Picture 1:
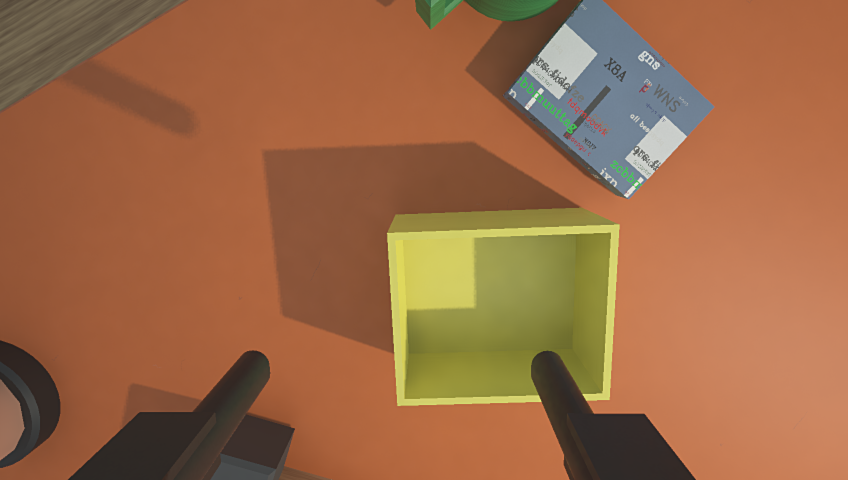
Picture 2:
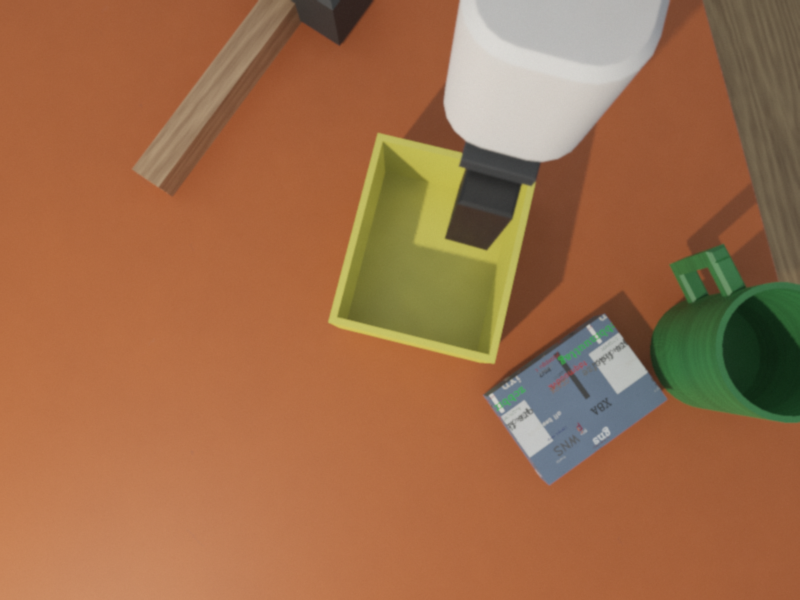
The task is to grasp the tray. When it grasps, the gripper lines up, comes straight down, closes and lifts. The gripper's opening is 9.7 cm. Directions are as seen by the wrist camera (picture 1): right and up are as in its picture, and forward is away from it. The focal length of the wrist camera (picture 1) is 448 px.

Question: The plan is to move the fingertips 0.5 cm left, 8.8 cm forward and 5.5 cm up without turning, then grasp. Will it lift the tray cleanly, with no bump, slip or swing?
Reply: No

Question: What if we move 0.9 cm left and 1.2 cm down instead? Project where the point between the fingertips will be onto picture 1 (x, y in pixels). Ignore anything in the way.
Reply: (376, 398)

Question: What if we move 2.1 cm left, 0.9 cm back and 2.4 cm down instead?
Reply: (340, 442)

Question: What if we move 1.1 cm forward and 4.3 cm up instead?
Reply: (401, 250)

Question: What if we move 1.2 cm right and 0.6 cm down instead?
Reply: (430, 381)
